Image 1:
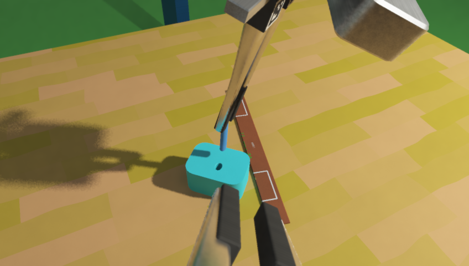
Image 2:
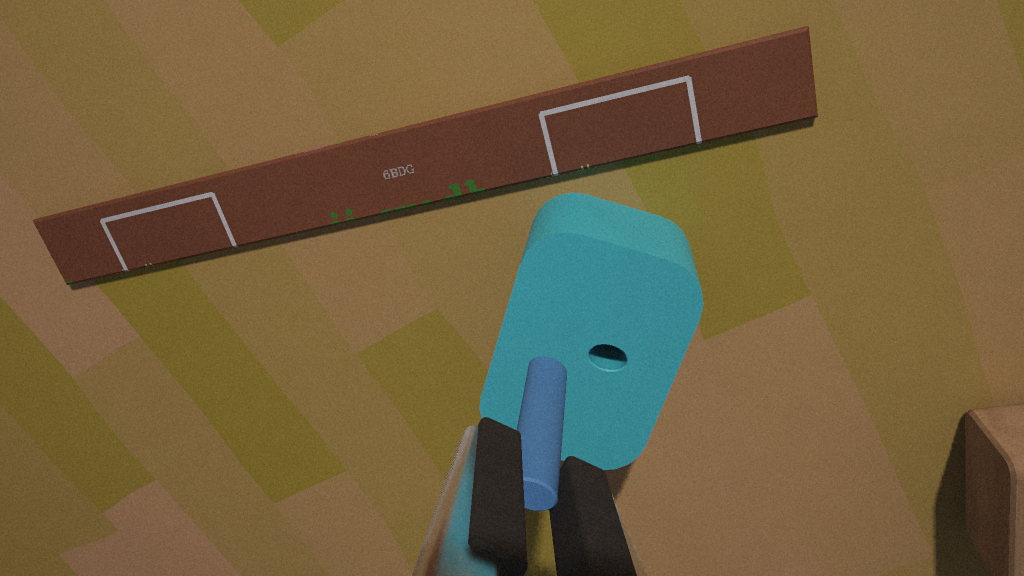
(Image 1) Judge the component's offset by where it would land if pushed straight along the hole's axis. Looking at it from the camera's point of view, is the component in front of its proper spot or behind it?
behind
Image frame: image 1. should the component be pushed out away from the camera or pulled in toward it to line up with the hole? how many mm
pulled in toward the camera, 11 mm
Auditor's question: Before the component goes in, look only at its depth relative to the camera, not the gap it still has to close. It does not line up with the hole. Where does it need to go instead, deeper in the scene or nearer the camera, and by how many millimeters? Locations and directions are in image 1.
Nearer the camera, 11 mm
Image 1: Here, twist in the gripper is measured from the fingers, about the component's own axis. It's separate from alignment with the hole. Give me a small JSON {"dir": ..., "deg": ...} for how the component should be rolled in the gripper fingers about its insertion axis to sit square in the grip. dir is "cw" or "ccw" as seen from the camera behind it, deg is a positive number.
{"dir": "cw", "deg": 6}
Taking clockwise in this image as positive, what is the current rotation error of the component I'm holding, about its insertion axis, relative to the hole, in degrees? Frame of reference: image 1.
+4°
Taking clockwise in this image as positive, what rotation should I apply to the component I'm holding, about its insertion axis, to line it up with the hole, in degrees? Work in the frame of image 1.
-4°
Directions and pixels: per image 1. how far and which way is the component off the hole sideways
4 mm right
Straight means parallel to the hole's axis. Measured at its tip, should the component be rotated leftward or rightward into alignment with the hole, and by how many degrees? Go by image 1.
Rightward, 3°
